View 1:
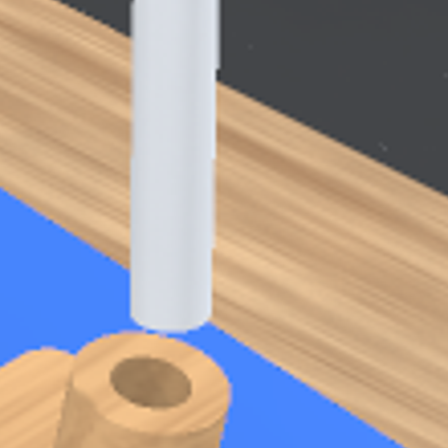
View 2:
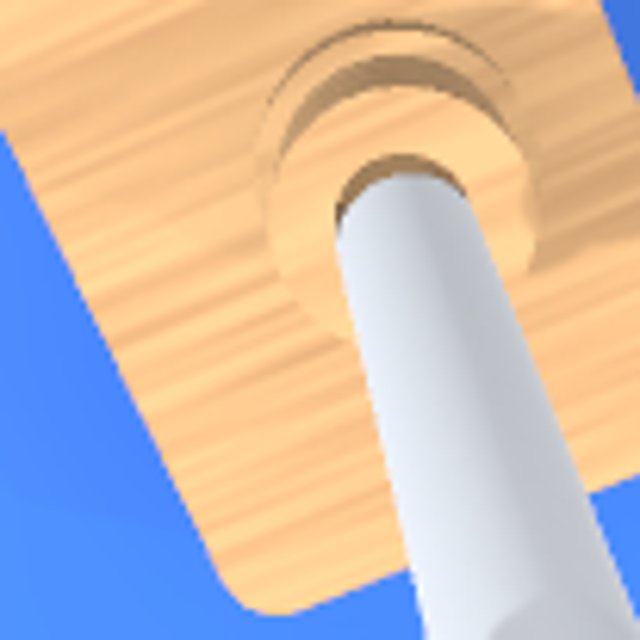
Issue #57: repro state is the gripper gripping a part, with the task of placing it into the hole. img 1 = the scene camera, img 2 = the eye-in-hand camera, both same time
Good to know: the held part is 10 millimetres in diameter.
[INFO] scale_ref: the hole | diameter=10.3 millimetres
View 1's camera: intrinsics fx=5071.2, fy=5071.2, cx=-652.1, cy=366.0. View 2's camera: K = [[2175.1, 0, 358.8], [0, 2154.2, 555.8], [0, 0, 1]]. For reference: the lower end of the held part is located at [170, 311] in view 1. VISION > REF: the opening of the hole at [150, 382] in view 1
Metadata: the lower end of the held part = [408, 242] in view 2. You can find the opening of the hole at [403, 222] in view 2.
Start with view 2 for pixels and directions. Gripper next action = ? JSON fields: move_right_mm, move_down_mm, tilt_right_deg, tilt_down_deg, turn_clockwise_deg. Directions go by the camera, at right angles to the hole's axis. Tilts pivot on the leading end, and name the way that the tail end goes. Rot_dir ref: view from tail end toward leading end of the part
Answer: {"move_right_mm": -0.1, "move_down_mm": 0.7, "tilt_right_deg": -5, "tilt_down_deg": -11, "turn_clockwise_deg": 0}
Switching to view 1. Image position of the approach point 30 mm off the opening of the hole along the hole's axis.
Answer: [195, 190]
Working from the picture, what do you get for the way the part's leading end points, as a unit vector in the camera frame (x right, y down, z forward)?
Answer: [0.07, 0.86, 0.51]
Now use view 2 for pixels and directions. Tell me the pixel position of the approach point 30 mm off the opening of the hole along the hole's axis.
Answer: [415, 310]
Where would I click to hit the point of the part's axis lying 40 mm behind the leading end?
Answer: [495, 517]
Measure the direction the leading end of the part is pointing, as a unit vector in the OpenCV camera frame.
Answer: [-0.10, -0.49, 0.86]
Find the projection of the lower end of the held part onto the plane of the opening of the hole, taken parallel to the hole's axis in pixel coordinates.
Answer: [404, 212]
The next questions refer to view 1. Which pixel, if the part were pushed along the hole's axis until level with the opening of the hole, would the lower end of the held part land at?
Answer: [152, 386]
